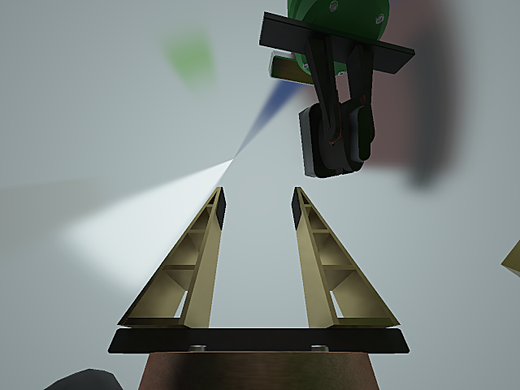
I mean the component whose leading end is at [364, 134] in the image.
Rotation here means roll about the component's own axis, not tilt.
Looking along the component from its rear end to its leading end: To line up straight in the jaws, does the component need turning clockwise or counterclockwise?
Counterclockwise

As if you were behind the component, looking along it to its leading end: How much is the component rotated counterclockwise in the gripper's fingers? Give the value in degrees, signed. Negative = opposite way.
-15

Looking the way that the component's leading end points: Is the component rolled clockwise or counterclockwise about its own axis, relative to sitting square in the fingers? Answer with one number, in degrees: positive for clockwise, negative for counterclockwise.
15
